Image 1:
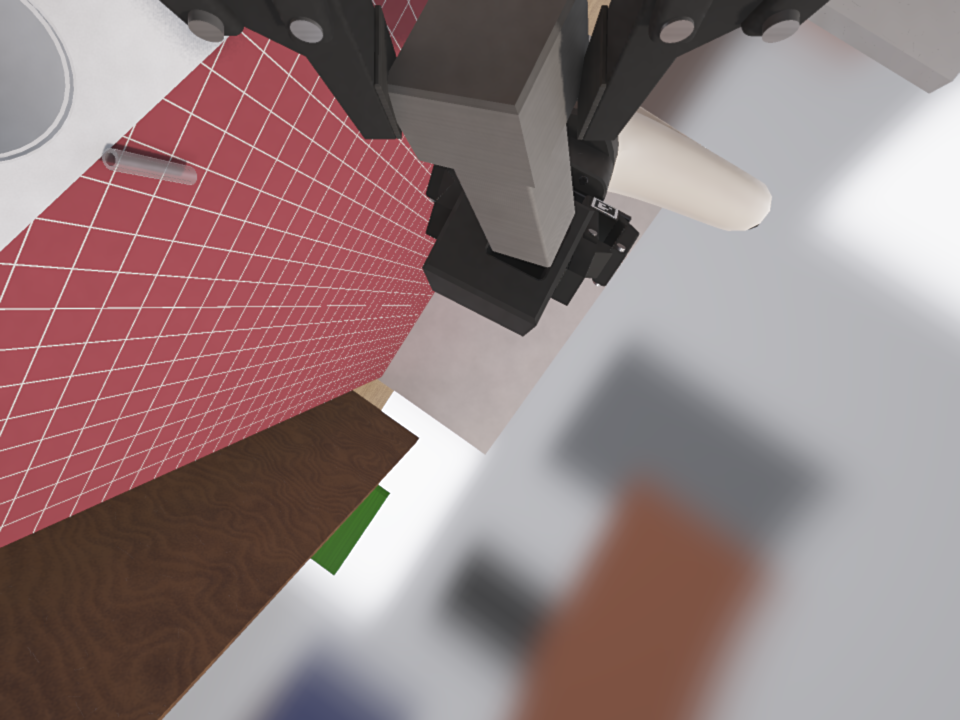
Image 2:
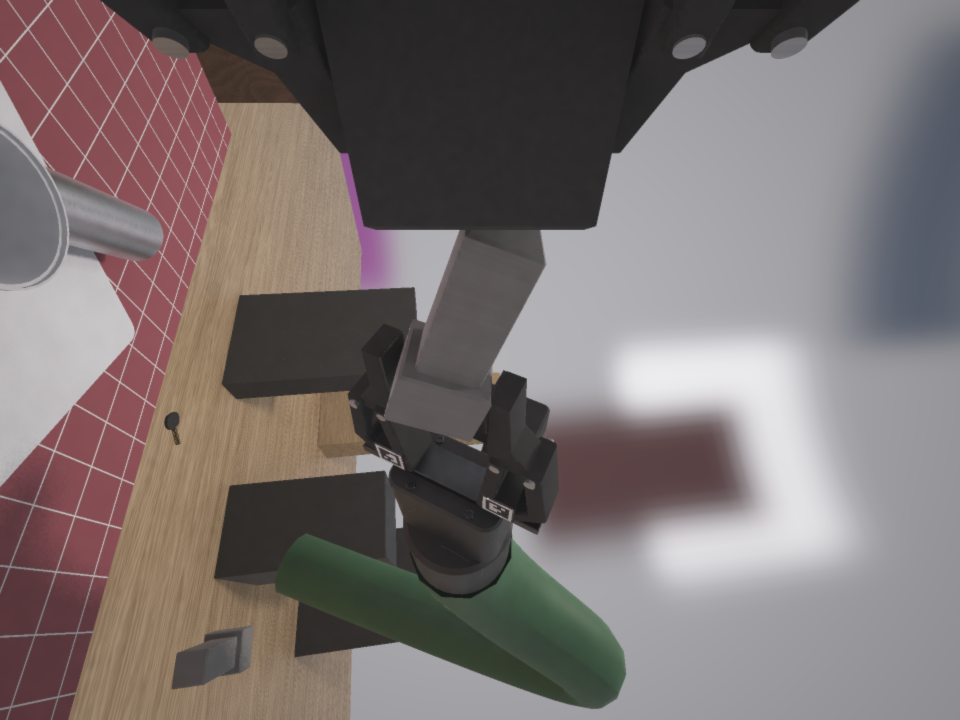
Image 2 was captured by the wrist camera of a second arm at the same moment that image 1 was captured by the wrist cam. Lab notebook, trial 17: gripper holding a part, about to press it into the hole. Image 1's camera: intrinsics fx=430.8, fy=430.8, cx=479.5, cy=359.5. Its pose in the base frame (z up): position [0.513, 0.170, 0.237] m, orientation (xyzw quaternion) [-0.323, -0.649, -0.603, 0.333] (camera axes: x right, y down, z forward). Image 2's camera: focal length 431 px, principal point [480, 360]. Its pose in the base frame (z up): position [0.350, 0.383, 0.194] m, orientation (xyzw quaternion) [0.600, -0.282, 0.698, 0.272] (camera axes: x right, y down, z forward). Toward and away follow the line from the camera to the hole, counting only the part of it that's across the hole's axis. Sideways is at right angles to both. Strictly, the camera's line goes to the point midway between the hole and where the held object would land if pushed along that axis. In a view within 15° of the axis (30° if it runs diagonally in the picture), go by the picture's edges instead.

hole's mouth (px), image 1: [528, 238]
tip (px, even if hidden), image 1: [533, 232]
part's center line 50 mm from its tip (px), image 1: [503, 126]
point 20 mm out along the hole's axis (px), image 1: [535, 219]
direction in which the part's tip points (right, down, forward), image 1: [0.26, 0.26, 0.93]
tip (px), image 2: [507, 228]
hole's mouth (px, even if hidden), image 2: [505, 188]
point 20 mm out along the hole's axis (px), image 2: [502, 256]
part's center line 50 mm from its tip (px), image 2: [452, 354]
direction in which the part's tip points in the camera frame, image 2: [0.35, -0.70, -0.63]
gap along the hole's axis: 12.2 mm
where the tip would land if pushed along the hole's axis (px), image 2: [510, 185]
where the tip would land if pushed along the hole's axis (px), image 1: [528, 243]

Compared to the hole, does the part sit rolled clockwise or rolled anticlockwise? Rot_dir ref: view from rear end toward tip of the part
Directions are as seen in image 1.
anticlockwise

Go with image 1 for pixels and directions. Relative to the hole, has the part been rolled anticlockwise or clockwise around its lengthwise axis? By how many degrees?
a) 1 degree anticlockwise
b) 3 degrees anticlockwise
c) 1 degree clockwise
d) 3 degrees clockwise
b

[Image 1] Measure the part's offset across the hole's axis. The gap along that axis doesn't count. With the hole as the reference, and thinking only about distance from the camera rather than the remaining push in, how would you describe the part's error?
Closer to the camera than the target

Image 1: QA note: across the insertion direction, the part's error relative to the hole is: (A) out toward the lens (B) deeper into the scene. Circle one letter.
A

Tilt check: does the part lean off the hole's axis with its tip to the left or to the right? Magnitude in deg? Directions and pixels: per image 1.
right, 20 degrees

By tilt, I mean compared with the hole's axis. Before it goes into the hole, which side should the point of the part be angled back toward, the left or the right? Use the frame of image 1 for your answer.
It should be angled back toward the left.

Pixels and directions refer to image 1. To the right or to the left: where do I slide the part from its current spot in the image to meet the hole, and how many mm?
To the left, 1.0 mm

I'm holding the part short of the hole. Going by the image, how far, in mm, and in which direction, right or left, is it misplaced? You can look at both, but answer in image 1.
1.0 mm, right

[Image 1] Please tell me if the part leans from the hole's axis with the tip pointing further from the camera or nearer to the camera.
nearer

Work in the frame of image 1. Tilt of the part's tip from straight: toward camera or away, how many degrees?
Toward, 6°

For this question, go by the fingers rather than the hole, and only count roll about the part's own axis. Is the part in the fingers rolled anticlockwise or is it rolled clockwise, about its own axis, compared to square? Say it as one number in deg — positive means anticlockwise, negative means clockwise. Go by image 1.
-25
